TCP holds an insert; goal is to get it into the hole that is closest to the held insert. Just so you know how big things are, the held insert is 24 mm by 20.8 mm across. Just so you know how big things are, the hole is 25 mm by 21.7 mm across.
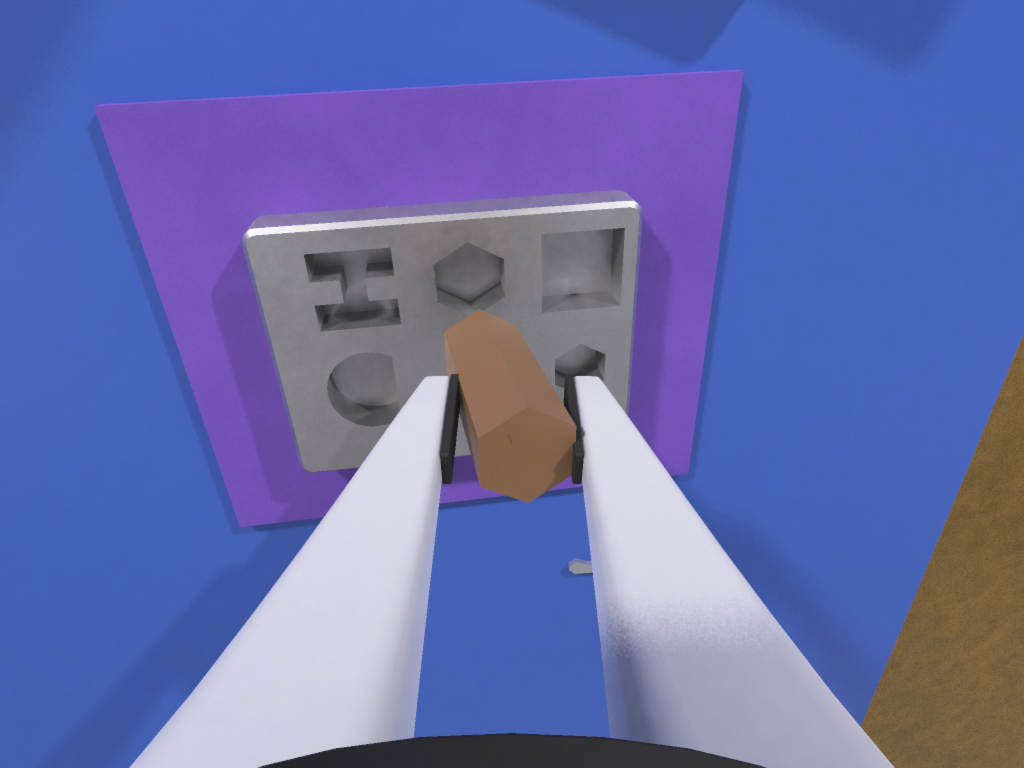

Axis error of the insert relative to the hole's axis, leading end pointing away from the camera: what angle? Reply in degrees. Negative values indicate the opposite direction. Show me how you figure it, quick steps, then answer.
Leading end at (480, 347)
50 mm back along its center line: (519, 436)
If it were straight, that would be at (501, 450)
The difference has a component of 10.1 px closer to the camera
At about 3.61 px/mm, that's 10.1 / 3.61 = 2.8 mm
Its rear end leans asin(2.8 / 50) = 3° that way, so its leading end points farther from the camera
=> 3

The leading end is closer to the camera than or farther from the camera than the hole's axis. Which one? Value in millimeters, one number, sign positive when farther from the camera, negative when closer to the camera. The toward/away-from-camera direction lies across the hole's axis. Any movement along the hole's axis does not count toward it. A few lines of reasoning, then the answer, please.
Leading end at (480, 347), hole at (470, 280)
Gap along the axis ≈ 23.4 mm
Pushed straight in, it lands at (474, 314)
Its miss has a component of 33.5 px farther from the camera
Scale that way ≈ 2.93 px/mm
Offset = 33.5 / 2.93 = 11.4 mm
=> 11.4

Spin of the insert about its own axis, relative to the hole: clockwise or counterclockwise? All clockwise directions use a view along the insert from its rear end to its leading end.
clockwise

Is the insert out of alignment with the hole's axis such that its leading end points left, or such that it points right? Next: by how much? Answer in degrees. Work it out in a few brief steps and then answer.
Leading end at (480, 347)
50 mm back along its center line: (519, 436)
If it were straight, that would be at (501, 450)
The difference has a component of 19.8 px right
At about 4.5 px/mm, that's 19.8 / 4.5 = 4.4 mm
Its rear end leans asin(4.4 / 50) = 5° that way, so its leading end points left
=> 5° left
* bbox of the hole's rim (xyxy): [434, 244, 505, 315]
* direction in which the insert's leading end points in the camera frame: [-0.21, -0.44, 0.87]
